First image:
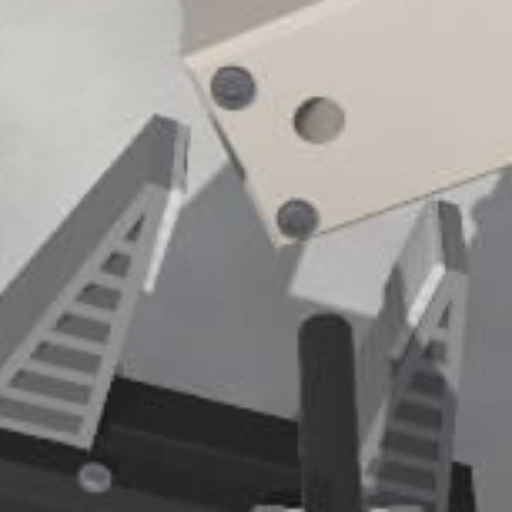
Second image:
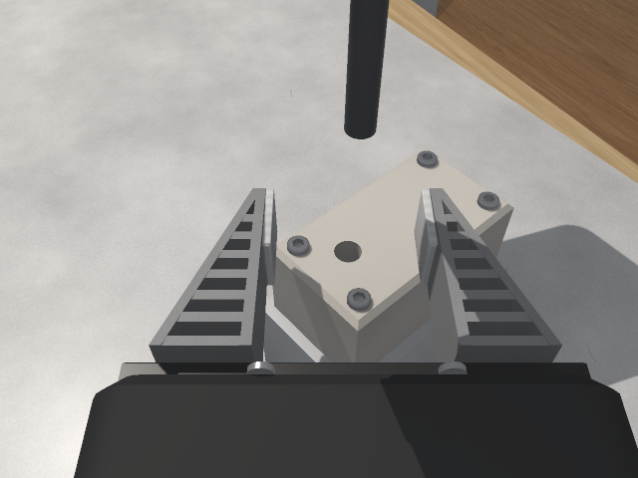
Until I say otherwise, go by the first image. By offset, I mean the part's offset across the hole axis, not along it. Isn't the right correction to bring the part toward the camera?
Yes
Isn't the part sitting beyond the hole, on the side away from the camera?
Yes
